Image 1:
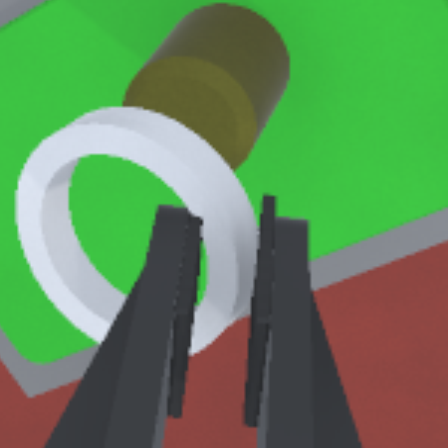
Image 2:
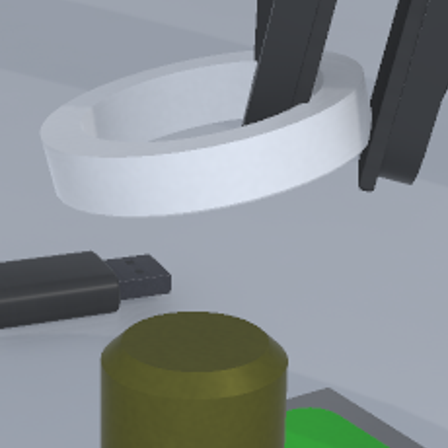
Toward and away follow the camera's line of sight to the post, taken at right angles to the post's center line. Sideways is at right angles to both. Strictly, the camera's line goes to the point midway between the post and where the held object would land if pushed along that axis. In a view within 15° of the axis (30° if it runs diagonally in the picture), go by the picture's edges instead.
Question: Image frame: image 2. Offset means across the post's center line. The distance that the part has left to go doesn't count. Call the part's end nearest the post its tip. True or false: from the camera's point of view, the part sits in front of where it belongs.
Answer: True

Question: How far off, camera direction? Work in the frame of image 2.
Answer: 3.0 mm too close to the camera.

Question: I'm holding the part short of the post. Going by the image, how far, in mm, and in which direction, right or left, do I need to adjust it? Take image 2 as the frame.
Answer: 1.8 mm, left

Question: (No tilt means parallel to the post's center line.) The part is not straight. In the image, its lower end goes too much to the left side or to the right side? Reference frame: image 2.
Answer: right

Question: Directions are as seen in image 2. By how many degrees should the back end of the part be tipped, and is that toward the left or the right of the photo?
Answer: 13°, toward the right.

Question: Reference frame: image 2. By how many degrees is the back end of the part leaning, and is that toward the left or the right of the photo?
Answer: 13°, toward the left.
